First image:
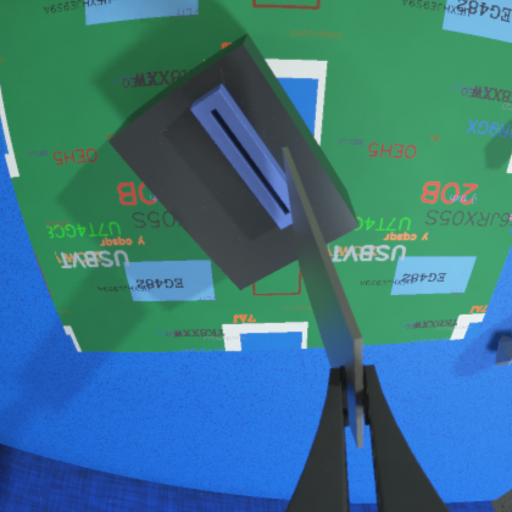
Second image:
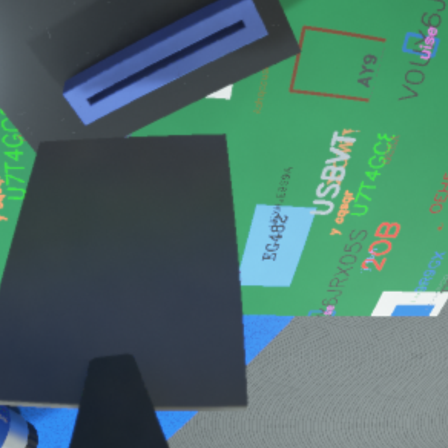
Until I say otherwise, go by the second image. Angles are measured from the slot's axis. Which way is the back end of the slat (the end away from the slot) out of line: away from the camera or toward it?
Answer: Away from the camera
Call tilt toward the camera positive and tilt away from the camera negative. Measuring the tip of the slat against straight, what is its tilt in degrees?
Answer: +7°
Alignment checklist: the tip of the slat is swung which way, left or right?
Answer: right
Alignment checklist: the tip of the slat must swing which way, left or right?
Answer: left
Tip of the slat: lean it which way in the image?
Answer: Left
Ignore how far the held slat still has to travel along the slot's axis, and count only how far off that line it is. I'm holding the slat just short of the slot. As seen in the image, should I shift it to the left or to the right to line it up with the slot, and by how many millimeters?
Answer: To the right, 14 mm
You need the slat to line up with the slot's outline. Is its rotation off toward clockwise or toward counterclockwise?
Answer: It's off toward clockwise.
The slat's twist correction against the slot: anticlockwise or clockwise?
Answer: The twist correction is anticlockwise.
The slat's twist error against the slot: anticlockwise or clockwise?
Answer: The twist error is clockwise.
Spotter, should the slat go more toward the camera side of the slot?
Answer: Yes
